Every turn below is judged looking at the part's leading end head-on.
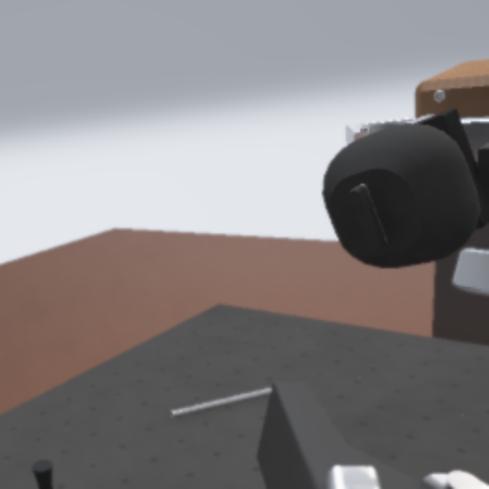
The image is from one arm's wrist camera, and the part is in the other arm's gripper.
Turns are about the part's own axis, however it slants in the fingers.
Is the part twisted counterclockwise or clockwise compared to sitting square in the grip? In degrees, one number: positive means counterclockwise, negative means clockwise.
19

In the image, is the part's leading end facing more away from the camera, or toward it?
Toward
